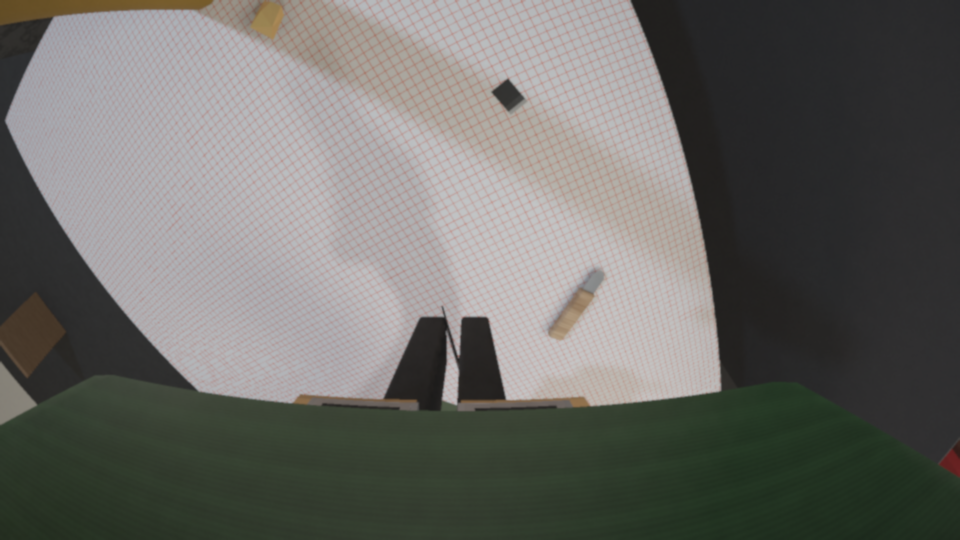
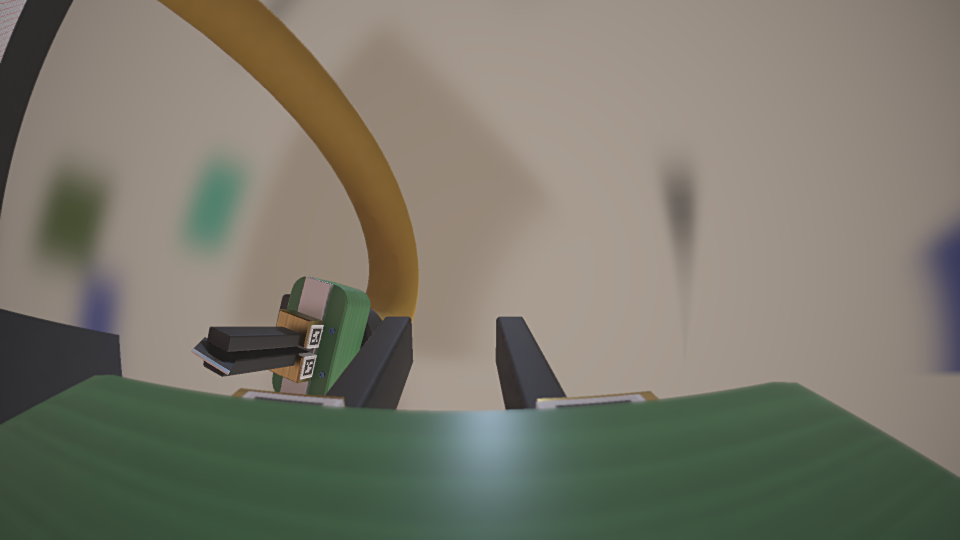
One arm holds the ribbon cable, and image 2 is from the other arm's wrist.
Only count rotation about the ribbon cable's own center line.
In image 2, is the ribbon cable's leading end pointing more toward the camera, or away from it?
Toward

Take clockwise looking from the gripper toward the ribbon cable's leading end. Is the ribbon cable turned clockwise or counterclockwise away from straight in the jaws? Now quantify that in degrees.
16° counterclockwise

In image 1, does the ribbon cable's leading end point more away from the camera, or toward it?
Away

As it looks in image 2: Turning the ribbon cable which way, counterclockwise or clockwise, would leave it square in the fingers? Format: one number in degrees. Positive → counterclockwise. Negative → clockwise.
16
